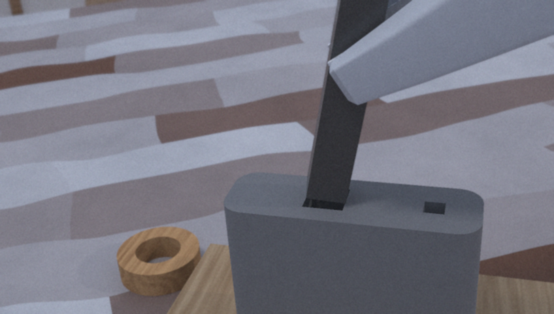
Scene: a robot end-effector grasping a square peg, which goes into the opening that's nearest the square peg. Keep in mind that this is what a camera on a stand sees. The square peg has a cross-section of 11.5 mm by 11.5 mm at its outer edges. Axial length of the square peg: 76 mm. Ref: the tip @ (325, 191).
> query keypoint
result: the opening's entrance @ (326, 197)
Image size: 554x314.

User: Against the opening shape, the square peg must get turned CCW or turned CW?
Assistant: CW

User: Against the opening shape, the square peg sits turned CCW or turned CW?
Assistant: CCW

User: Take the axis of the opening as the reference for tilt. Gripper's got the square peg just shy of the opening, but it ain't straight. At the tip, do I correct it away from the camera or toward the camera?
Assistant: Toward

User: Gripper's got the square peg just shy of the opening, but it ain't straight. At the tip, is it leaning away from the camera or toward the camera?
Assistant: Away
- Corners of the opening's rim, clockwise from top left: (311, 186), (350, 189), (342, 210), (301, 206)
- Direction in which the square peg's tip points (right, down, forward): [-0.12, 0.85, 0.51]
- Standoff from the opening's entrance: 2.3 mm
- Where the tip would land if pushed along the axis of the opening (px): (326, 197)
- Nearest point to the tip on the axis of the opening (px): (326, 191)
